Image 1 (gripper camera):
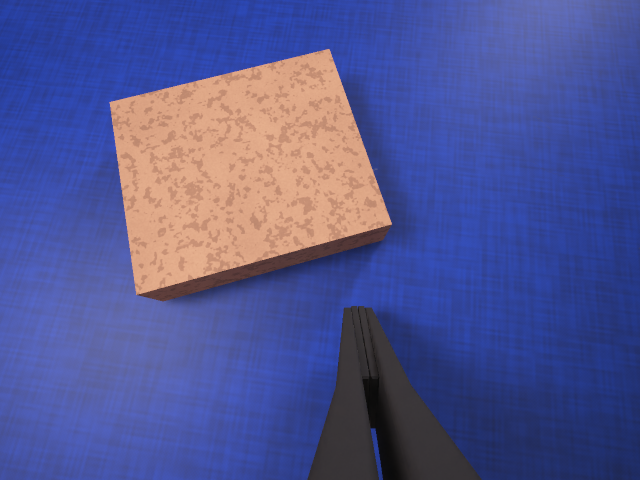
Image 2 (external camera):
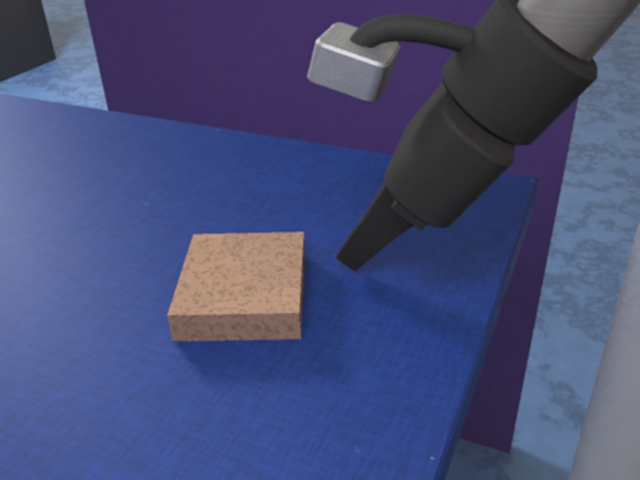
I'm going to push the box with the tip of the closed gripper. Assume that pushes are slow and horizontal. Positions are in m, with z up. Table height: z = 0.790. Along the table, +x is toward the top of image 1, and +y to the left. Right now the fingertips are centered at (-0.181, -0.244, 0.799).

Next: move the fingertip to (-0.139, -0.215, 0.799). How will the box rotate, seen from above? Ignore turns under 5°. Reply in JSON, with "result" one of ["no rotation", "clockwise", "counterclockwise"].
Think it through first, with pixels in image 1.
The push goes from (357, 326) to (279, 215).
In image 1, it goes mostly up.
The center of mass is at (248, 172).
The push's line passes through the center of mass.
Pushing up, through the center of mass, slides it with almost no turn.
Answer: {"result": "no rotation"}

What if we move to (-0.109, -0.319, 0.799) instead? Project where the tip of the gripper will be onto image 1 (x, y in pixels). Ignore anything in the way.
(536, 146)
